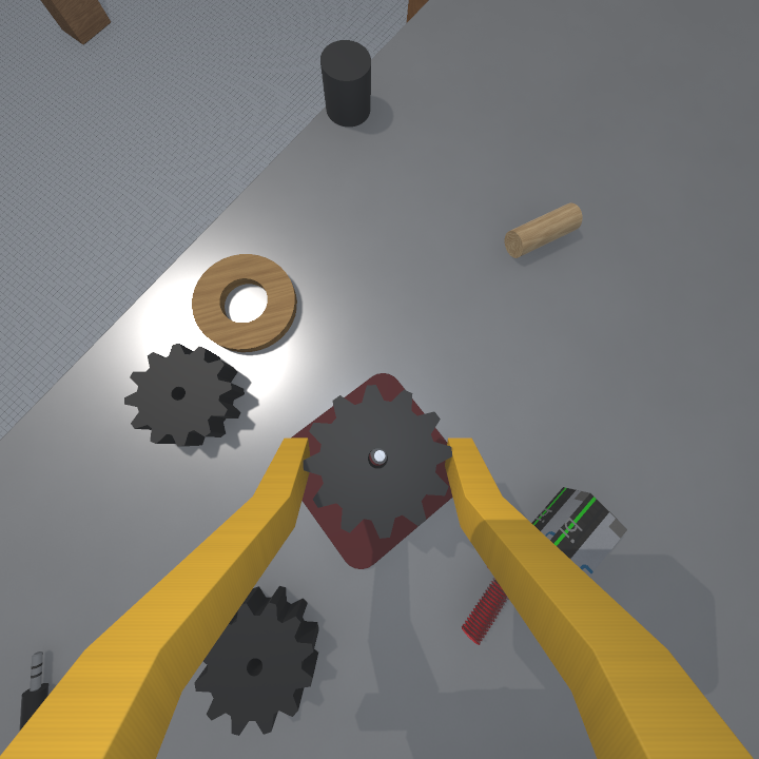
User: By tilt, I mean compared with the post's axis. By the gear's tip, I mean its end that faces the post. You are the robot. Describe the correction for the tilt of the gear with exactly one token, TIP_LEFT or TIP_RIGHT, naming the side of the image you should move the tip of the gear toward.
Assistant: TIP_LEFT
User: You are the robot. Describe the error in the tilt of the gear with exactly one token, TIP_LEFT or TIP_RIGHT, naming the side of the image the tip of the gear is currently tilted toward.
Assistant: TIP_RIGHT
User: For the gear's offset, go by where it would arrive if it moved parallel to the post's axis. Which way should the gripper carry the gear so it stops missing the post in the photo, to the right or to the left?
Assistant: It should carry it to the right.
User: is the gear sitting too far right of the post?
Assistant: no
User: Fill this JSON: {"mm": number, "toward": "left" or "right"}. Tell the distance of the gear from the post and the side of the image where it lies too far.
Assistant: {"mm": 0.7, "toward": "left"}
